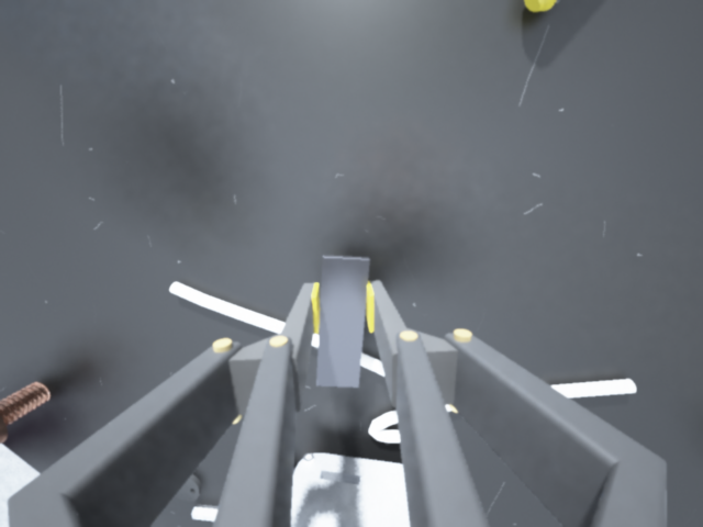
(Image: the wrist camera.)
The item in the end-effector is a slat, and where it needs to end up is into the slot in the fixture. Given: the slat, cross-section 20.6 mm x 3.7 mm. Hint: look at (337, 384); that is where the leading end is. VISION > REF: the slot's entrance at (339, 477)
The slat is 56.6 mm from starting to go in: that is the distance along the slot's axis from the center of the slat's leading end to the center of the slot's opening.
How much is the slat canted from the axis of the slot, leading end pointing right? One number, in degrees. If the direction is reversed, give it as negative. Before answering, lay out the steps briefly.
Leading end at (337, 384)
50 mm back along its center line: (344, 288)
If it were straight, that would be at (338, 288)
The difference has a component of 5.9 px right
At about 2.22 px/mm, that's 5.9 / 2.22 = 2.7 mm
Its back end leans asin(2.7 / 50) = 3° that way, so its leading end points left
=> -3
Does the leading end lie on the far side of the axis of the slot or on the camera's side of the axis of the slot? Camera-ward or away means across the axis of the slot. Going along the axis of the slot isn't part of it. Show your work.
Leading end at (337, 384), slot at (339, 477)
Gap along the axis ≈ 56.6 mm
Pushed straight in, it lands at (336, 474)
Its miss has a component of 2.4 px away from the camera
Scale that way ≈ 1.77 px/mm
Offset = 2.4 / 1.77 = 1.4 mm
=> Far side
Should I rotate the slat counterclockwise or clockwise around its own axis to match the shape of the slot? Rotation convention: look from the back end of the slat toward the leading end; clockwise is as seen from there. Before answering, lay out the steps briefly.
Across its leading end, its midline runs from (316, 383) to (358, 385)
Matched to the slot, that would run from (317, 381) to (358, 387)
So it's rolled about 10° counterclockwise
=> Clockwise
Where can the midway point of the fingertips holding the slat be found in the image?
(342, 299)
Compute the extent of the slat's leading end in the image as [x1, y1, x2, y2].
[316, 381, 358, 387]
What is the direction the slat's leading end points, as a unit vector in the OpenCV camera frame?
[-0.07, 0.97, 0.24]
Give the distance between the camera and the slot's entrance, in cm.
19.5 cm
